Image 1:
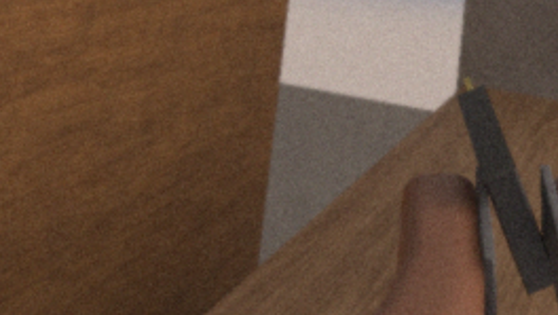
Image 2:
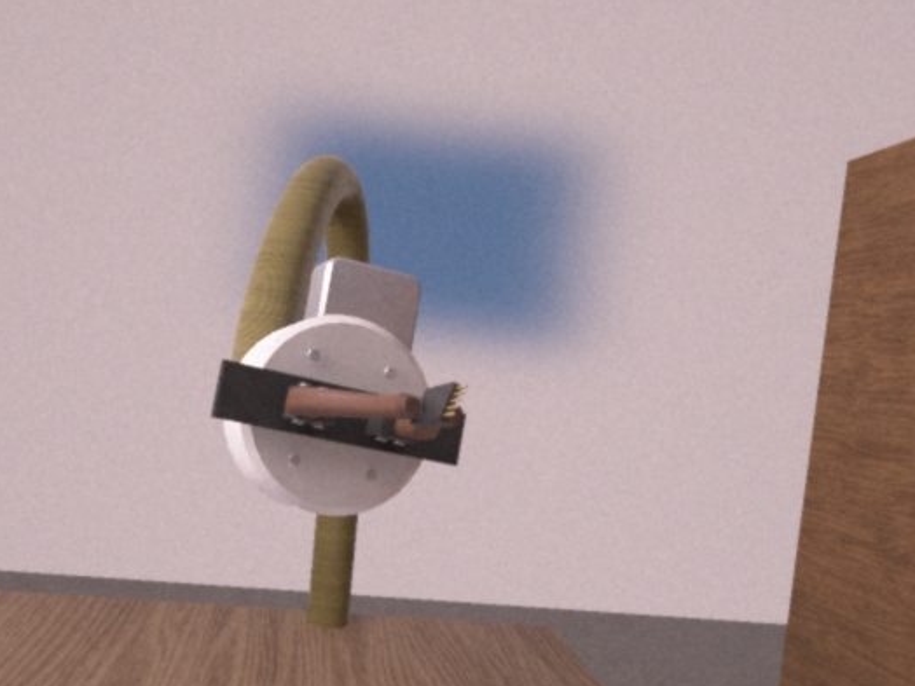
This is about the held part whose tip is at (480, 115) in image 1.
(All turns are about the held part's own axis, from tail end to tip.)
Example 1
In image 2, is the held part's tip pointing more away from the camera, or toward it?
Toward
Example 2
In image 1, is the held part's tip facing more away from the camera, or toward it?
Away
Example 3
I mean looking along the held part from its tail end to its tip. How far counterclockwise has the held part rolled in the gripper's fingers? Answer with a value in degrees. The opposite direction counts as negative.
19
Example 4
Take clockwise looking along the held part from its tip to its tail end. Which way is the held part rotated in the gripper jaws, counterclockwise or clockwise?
Clockwise
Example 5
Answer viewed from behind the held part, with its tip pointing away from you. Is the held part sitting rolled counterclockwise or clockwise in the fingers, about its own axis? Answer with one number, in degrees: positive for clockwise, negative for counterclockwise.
-19
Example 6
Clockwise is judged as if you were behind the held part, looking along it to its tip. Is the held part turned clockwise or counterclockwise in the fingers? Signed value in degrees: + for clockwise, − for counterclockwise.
-19
